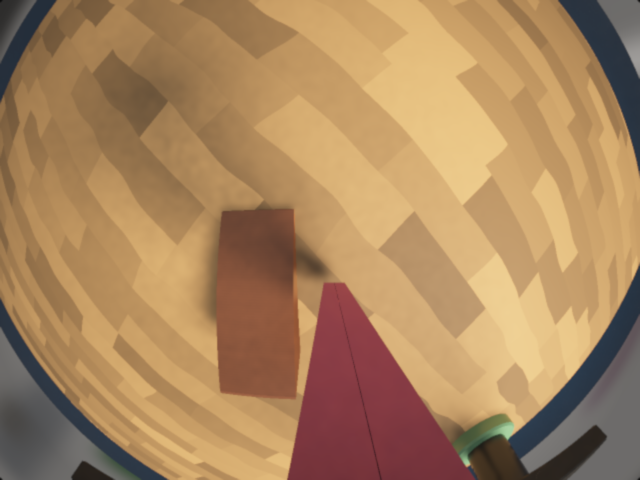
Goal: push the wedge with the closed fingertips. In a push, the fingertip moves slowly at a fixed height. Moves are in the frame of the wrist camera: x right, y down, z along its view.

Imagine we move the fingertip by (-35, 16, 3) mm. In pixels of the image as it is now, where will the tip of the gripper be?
(274, 312)

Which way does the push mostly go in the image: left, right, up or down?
left

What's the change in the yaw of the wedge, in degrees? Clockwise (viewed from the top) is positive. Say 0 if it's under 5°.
0
